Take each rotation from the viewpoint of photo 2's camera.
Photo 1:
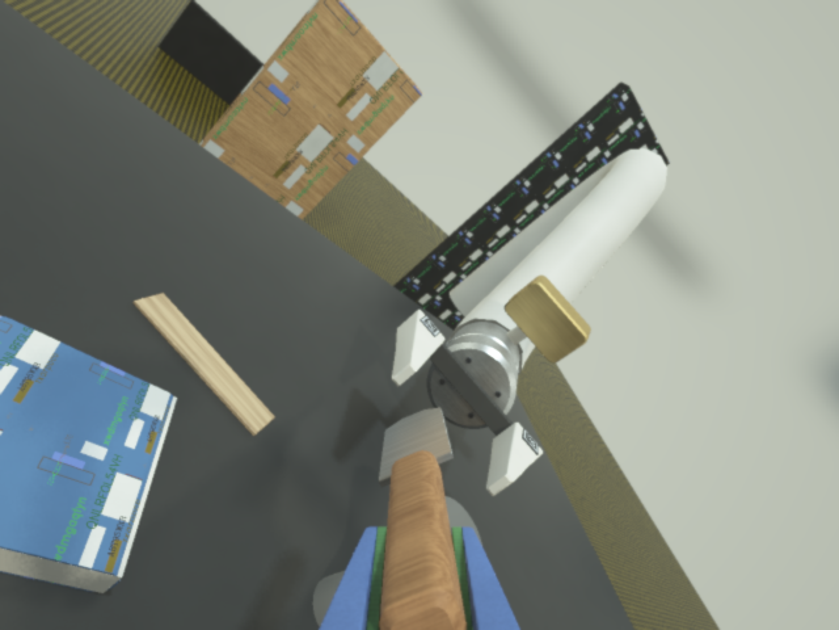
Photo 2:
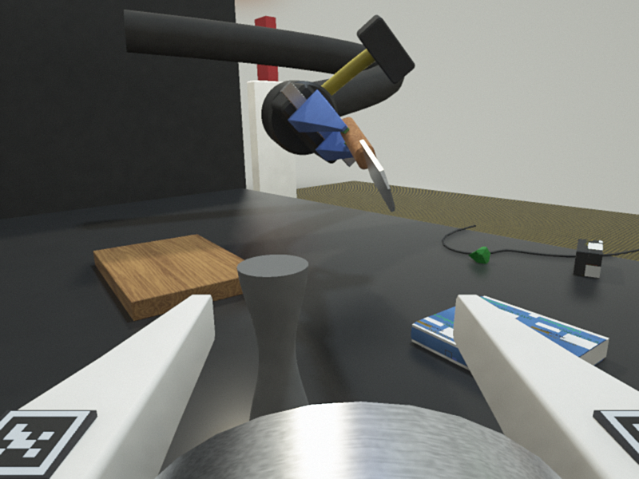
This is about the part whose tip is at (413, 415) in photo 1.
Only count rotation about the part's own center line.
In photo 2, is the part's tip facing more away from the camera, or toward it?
Toward
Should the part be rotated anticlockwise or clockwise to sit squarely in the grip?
Anticlockwise
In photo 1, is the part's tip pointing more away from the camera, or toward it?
Away
